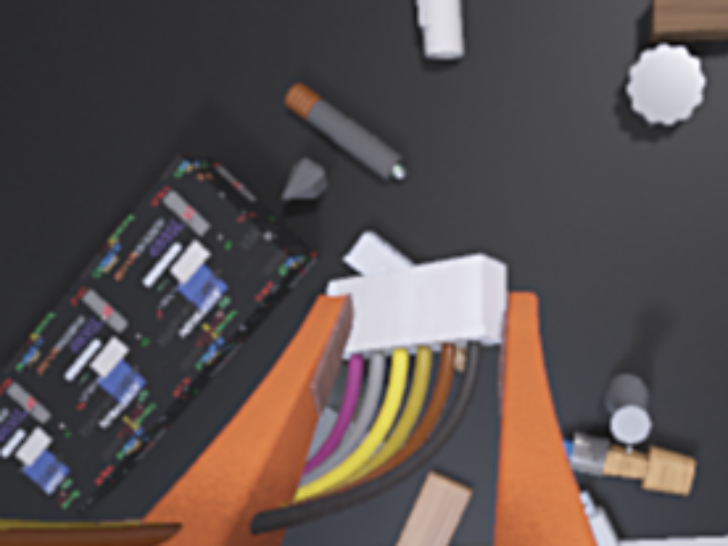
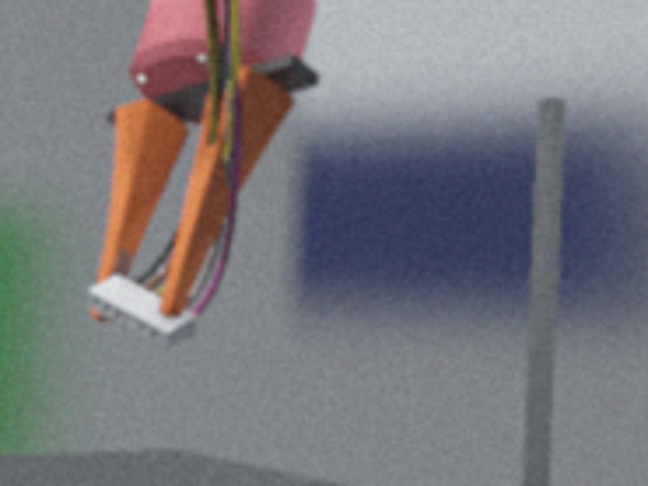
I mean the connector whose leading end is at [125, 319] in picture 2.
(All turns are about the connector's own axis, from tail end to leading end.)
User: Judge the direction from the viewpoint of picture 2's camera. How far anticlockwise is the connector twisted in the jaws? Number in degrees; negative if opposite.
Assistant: -29.0
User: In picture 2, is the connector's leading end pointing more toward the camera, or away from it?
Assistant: toward
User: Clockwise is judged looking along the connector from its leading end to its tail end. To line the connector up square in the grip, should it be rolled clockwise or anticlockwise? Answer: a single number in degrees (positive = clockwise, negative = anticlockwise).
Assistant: -29.0
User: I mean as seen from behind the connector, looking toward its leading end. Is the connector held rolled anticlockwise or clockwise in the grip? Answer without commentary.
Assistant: anticlockwise
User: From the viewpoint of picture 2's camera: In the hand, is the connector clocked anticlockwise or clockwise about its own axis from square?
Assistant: clockwise
